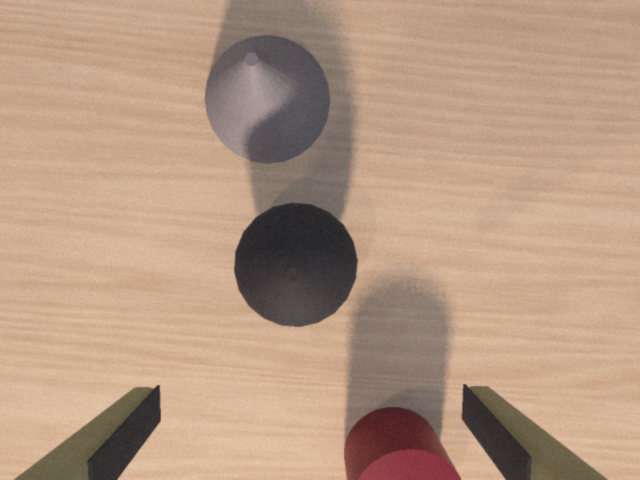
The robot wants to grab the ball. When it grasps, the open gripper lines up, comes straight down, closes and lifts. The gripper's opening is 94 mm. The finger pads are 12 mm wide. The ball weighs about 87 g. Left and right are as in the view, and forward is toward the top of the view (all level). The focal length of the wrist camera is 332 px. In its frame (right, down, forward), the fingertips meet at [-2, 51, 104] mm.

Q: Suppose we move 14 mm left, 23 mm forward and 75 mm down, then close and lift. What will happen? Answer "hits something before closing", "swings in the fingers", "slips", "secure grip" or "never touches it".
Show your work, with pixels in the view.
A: Open fingertips: [197, 282] and [374, 282]
Their height above the table: 36 mm
Way in: clear.
The fingers overlap it by 30 mm from their tips.
Width at the pads: 64 mm
Once gripped, the pads press on it about 15° from head-on.
Weight: about 87 g
Center of mass: [296, 263], 10 mm horizontally from the middle of where it's gripped
The pads can hold that.
Answer: secure grip

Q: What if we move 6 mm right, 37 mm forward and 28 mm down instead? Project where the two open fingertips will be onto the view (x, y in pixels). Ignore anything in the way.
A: [206, 268] and [447, 269]

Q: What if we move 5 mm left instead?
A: [145, 403] and [447, 401]

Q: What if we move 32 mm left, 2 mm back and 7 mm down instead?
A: [73, 398] and [358, 396]

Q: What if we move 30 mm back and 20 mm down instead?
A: [187, 449] and [436, 448]

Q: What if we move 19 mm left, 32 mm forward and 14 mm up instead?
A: [58, 313] and [418, 313]

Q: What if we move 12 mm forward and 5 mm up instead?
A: [152, 373] and [470, 372]
